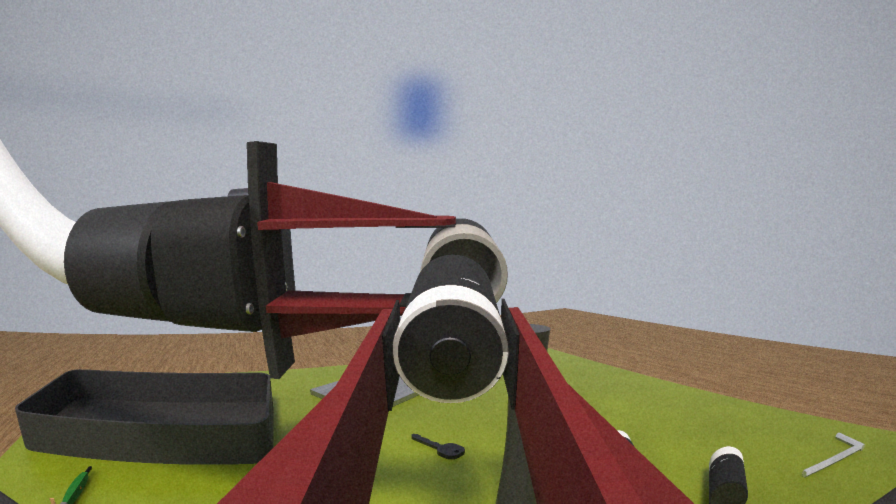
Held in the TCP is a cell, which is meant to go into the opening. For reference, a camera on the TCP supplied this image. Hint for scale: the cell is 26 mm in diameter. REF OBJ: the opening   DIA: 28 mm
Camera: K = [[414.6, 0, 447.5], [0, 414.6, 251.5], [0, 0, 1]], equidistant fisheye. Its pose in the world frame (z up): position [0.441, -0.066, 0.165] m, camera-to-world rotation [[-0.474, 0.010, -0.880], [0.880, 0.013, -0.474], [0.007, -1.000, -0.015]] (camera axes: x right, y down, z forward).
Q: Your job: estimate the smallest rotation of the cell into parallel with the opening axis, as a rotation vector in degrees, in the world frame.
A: [0, 0, 1]
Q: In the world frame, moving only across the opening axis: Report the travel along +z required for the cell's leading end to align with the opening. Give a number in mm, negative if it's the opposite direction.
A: 2.0
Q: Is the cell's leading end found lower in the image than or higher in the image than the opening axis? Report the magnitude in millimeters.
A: 2.0 mm lower
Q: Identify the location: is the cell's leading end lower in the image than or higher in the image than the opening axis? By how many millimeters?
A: 2.0 mm lower
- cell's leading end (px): (452, 292)
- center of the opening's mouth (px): (464, 276)
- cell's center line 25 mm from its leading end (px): (451, 317)
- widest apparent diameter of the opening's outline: 75 px
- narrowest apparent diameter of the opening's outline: 72 px
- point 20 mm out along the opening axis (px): (466, 290)
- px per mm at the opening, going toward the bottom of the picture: 2.6
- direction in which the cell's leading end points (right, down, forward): [0.02, -0.18, 0.98]
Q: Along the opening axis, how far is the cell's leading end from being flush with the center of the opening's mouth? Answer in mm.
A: Can't tell exactly when looking along the axis: about 11 to 27 mm. A look from the side would help.
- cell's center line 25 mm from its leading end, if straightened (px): (453, 317)
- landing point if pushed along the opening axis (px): (452, 281)
